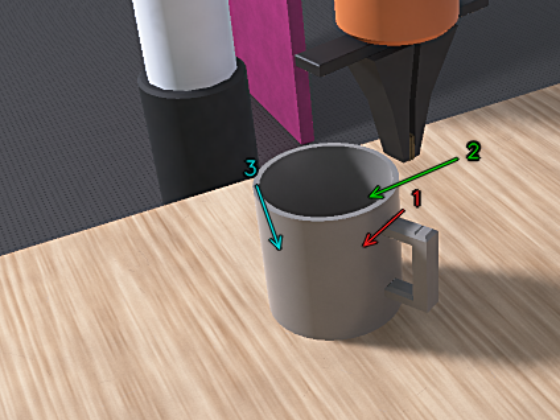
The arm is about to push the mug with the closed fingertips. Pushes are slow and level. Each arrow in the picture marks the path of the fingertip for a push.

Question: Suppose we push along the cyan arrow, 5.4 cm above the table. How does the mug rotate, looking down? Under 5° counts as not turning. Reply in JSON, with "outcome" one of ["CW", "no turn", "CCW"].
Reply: {"outcome": "CCW"}

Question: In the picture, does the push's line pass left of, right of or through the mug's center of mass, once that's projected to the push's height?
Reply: Left of it

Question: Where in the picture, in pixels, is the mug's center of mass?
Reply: [340, 252]

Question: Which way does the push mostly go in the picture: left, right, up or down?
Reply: down

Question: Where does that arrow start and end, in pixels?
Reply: From [256, 185] to [279, 248]
